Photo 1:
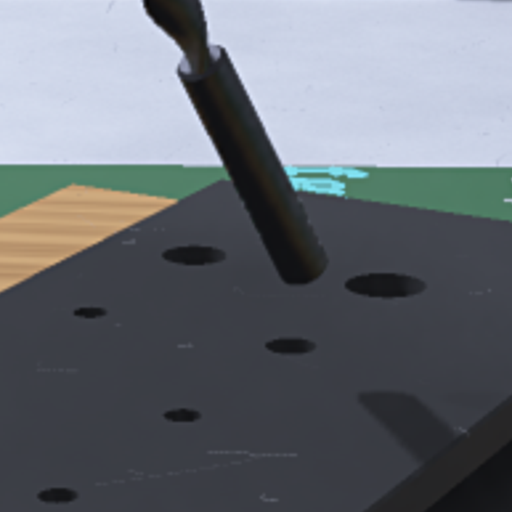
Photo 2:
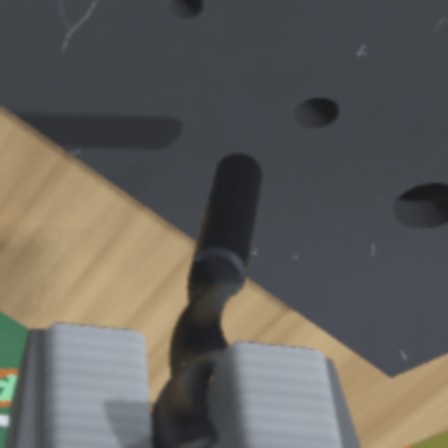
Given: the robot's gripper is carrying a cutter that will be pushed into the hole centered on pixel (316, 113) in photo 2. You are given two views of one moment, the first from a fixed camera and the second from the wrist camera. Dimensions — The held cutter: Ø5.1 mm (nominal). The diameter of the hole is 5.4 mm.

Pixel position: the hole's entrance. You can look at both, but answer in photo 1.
(290,346)
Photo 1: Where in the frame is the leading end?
(306,270)
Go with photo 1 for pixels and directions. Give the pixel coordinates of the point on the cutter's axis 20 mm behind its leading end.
(230,120)
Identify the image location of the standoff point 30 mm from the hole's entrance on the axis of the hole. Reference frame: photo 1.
(294,62)
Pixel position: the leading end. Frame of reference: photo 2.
(239,173)
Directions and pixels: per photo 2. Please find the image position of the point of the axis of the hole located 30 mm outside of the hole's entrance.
(364,327)
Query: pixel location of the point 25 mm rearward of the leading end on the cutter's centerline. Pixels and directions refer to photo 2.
(219,264)
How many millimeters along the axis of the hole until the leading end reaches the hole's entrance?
11.5 mm
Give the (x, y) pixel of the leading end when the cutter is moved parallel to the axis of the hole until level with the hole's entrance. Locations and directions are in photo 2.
(227,99)
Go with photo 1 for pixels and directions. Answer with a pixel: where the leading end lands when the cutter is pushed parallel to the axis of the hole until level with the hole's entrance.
(304,381)
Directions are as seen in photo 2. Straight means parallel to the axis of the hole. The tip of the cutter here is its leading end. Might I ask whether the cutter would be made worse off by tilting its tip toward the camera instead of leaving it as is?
No
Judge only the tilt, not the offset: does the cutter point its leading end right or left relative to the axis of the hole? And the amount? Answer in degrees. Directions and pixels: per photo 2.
6 degrees right
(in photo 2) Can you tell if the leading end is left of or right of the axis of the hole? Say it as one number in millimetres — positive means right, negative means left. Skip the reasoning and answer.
-9.8
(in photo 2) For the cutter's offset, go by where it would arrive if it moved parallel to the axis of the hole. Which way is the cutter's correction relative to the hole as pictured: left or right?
Right
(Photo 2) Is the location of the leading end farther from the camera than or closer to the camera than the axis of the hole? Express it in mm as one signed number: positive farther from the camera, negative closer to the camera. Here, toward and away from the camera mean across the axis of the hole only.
-4.9
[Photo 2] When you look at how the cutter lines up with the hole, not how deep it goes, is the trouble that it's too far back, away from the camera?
No
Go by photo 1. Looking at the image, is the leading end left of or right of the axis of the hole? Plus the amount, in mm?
1.4 mm right
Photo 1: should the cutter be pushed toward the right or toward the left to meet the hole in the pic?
toward the left
